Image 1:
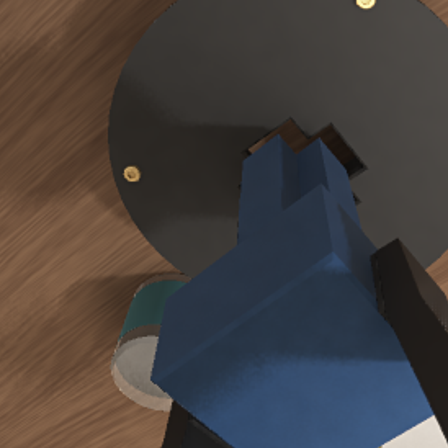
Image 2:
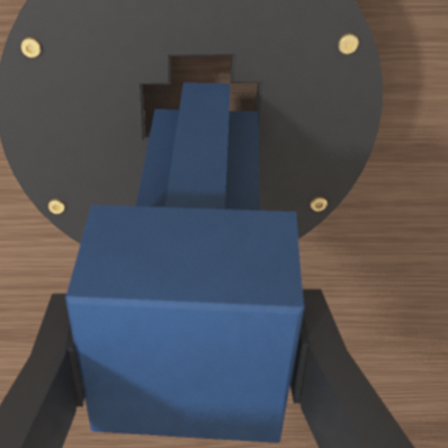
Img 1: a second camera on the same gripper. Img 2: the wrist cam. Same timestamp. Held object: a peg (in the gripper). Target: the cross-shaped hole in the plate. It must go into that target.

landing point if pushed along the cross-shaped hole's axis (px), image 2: (205, 119)
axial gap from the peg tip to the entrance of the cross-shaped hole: 7.1 mm
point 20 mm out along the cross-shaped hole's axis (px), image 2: (202, 143)
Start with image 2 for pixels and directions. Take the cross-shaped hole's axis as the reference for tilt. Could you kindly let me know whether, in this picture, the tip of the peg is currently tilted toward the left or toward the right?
The tip is tilted toward the right.
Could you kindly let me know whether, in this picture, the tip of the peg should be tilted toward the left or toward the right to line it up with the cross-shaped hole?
The tip should be tilted toward the left.
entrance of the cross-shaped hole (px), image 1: (302, 177)
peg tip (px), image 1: (292, 183)
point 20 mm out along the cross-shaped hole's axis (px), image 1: (301, 205)
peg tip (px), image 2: (205, 130)
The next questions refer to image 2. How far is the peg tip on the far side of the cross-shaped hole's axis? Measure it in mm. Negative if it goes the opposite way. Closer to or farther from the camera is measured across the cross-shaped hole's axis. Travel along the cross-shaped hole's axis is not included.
3.0
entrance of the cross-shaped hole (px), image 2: (200, 112)
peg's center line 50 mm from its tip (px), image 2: (197, 222)
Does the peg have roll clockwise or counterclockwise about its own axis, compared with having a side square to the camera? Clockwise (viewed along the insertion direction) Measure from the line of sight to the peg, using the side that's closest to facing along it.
counterclockwise
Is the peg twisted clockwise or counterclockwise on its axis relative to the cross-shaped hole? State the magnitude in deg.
counterclockwise, 1°
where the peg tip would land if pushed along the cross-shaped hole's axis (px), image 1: (293, 174)
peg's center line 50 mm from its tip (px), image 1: (299, 257)
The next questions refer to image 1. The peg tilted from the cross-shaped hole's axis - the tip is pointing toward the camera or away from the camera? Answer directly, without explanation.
away
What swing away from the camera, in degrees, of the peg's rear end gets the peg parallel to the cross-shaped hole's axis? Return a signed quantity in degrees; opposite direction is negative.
3
